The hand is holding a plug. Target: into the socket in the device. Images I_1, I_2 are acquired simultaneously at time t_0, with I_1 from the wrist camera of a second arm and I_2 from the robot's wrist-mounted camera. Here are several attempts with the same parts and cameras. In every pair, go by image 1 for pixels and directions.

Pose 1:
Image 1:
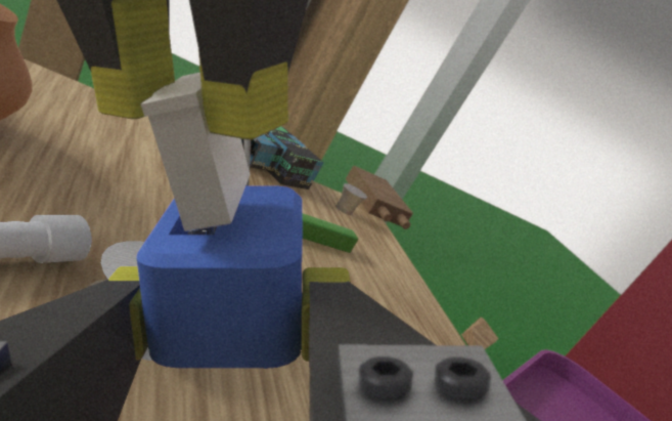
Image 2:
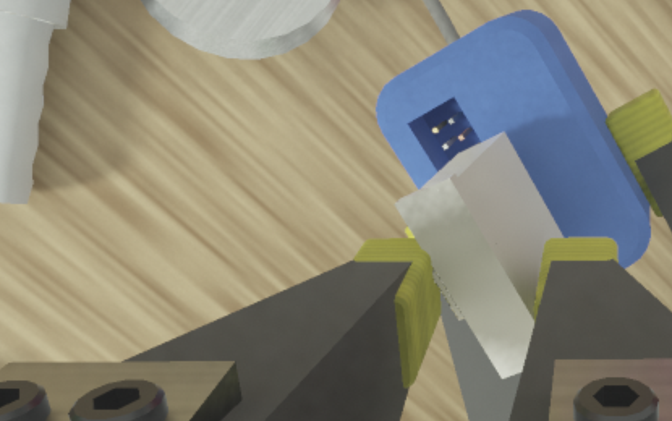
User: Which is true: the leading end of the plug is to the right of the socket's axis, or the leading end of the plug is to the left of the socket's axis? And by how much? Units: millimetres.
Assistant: 4 mm right
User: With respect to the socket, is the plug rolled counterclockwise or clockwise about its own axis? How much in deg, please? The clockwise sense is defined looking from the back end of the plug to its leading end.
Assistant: 2° clockwise
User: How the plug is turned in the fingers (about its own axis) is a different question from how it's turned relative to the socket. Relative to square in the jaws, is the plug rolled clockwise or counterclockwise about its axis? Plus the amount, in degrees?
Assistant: 28° counterclockwise
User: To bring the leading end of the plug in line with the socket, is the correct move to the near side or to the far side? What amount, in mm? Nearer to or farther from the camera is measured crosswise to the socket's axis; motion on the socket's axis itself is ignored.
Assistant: 8 mm to the far side
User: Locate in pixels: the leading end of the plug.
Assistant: [221, 201]
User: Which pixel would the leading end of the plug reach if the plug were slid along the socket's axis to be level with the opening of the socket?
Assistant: [222, 224]

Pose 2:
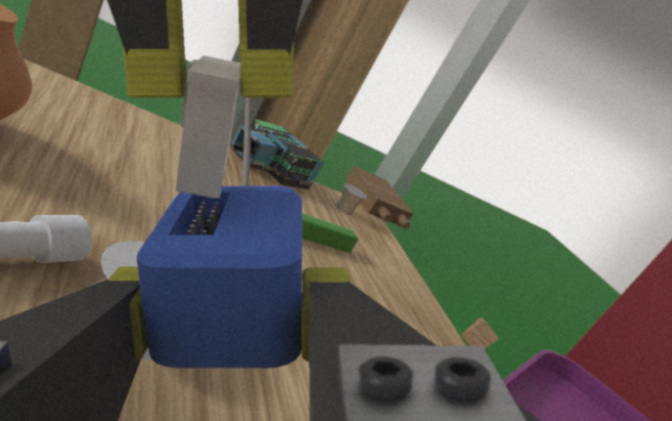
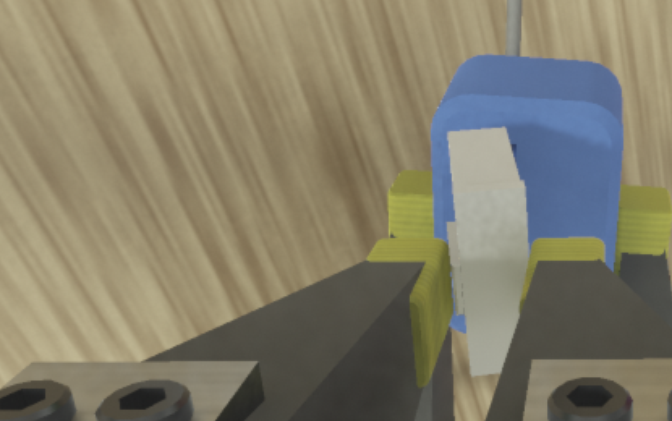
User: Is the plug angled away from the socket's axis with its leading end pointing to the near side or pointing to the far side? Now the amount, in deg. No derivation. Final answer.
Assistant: 2° to the far side
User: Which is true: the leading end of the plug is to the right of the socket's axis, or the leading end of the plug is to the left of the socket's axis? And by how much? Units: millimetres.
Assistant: 1 mm right
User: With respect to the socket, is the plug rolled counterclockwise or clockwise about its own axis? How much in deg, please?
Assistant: 4° counterclockwise
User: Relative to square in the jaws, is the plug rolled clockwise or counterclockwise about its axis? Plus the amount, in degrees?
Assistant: 0°
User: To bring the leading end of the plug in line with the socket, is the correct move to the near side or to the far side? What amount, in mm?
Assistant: 5 mm to the near side
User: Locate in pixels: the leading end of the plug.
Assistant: [203, 175]
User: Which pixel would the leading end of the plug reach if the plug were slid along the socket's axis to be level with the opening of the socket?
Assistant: [205, 204]

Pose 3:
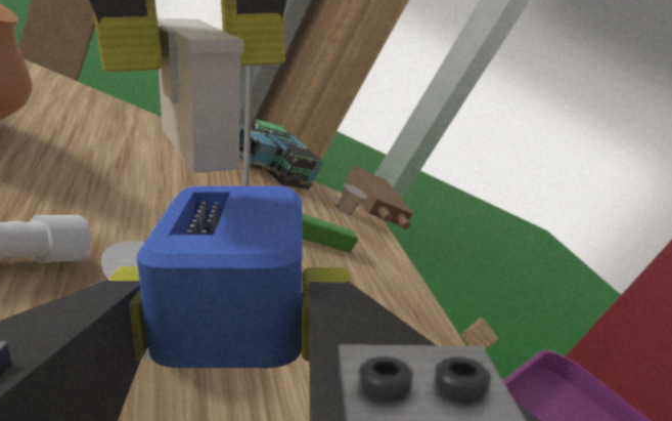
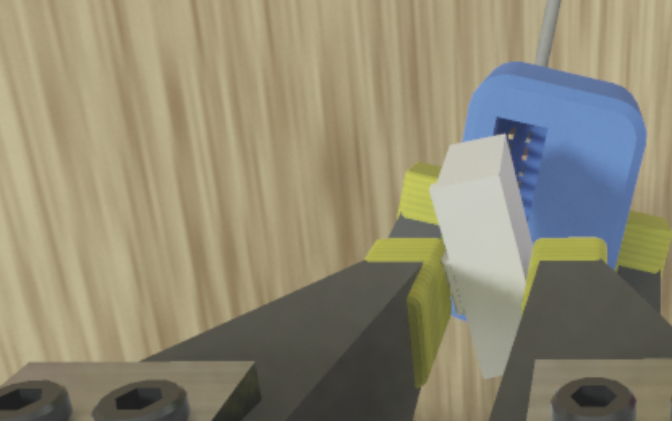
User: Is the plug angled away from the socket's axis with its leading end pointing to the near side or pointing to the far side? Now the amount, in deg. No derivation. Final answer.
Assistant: 5° to the far side
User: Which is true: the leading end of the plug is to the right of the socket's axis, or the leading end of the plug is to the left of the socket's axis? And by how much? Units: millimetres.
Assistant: 0 mm
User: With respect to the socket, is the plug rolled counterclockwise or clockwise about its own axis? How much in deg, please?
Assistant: 24° counterclockwise
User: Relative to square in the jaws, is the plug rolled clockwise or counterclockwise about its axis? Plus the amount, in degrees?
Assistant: 11° counterclockwise
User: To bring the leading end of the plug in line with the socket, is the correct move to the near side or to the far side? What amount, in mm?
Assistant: 0 mm
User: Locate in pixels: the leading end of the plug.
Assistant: [197, 149]
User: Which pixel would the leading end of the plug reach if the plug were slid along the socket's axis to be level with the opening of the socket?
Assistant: [202, 211]

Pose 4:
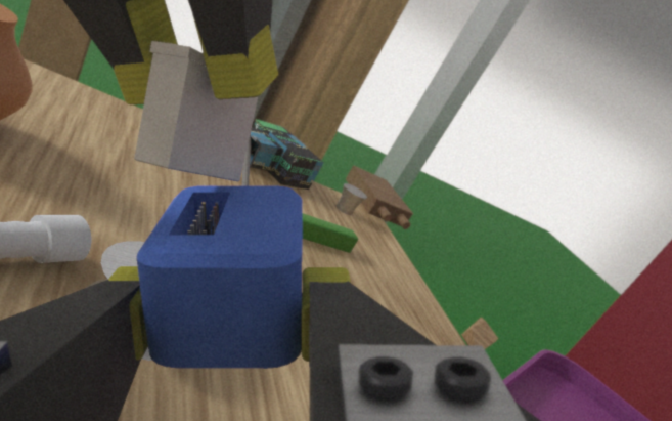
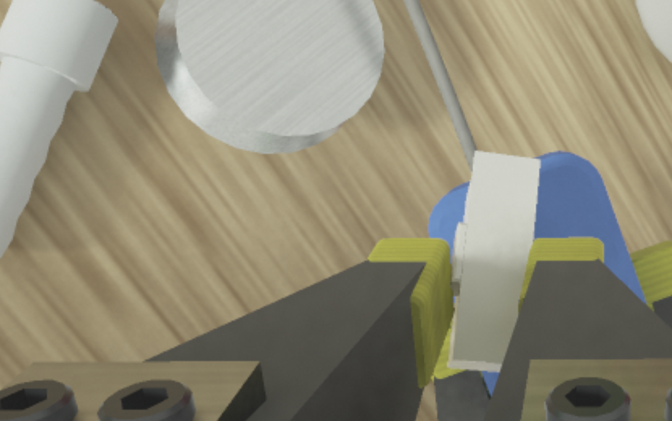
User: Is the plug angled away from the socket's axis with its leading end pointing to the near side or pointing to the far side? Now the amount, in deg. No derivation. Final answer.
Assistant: 13° to the near side
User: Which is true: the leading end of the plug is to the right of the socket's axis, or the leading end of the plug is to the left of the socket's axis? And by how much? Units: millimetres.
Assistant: 2 mm left
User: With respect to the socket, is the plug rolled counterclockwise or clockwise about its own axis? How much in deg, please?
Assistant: 27° clockwise
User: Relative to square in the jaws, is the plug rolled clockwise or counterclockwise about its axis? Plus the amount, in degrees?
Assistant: 4° clockwise
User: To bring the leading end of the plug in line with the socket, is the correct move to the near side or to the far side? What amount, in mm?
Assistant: 6 mm to the near side
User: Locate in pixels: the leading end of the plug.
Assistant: [191, 172]
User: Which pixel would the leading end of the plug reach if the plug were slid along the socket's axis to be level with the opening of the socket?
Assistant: [193, 203]

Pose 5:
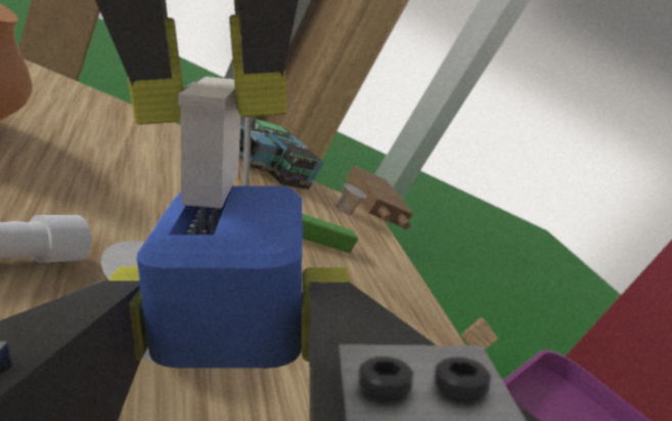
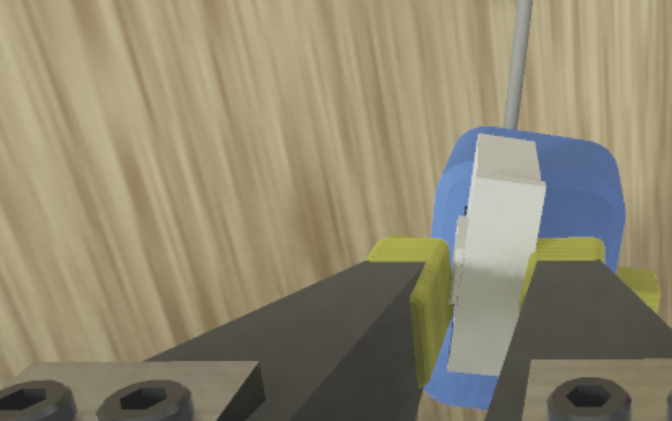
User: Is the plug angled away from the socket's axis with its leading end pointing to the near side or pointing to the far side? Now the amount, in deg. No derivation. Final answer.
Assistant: 1° to the far side
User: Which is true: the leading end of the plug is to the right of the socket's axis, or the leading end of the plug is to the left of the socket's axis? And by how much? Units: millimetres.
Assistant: 3 mm right
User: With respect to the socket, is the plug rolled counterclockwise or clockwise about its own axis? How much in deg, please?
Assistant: 2° clockwise
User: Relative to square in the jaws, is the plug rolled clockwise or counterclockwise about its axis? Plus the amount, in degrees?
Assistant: 11° clockwise
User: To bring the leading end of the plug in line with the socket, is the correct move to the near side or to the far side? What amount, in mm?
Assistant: 12 mm to the near side
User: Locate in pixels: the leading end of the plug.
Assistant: [212, 188]
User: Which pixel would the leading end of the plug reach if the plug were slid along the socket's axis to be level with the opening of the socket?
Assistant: [212, 193]
